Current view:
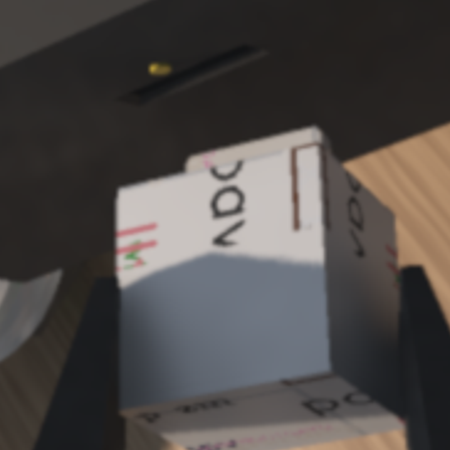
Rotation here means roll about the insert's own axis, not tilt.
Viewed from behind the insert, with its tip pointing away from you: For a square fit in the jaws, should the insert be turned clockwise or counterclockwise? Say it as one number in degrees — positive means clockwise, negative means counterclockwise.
+25
